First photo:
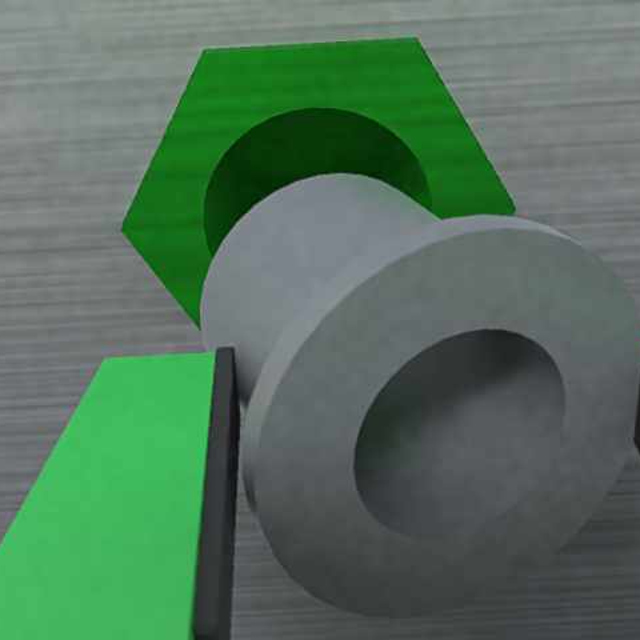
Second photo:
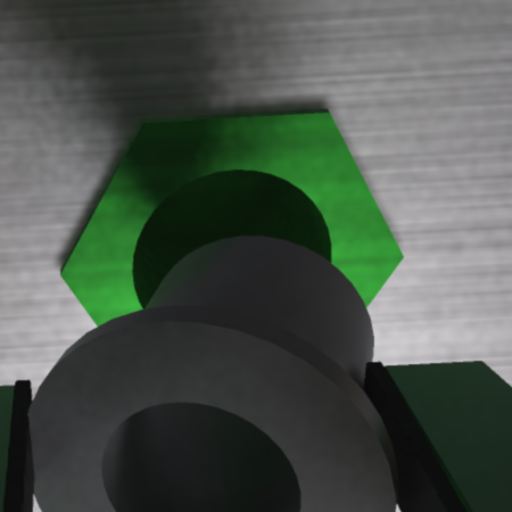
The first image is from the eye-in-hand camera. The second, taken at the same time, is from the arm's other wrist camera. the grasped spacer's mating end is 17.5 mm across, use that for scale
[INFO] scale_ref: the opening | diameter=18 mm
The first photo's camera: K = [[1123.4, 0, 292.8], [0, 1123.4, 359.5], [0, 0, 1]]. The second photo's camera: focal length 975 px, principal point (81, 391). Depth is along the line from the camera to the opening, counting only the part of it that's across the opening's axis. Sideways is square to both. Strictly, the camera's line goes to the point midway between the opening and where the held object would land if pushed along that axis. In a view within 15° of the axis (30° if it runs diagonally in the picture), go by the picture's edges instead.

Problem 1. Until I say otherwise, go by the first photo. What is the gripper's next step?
Tilt the grasped spacer's rear end 21 deg left, pivoting on its leading end. Then slide it straight in.
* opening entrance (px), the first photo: (318, 219)
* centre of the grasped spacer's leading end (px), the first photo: (324, 299)
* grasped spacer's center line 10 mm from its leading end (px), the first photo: (388, 363)
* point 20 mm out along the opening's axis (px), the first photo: (328, 346)
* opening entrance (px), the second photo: (231, 266)
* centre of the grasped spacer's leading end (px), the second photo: (257, 340)
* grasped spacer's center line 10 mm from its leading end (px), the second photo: (229, 409)
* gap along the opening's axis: 13.7 mm
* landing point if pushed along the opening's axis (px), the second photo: (231, 267)
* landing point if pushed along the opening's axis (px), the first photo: (317, 218)
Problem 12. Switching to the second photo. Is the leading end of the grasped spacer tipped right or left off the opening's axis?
right
